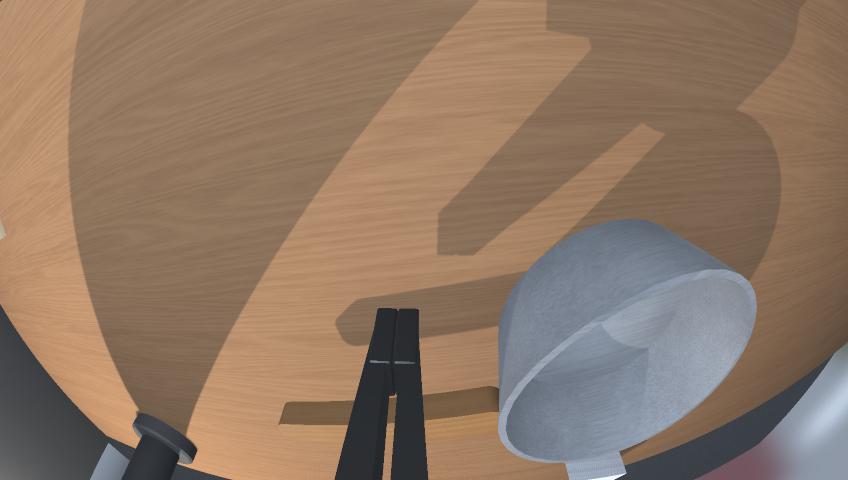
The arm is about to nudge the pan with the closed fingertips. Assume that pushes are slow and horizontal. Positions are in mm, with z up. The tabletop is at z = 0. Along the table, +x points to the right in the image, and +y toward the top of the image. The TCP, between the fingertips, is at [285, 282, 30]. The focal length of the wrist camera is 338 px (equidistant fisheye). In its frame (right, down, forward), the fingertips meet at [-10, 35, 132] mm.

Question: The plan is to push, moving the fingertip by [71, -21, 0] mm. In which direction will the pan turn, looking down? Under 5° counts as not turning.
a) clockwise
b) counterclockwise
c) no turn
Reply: c
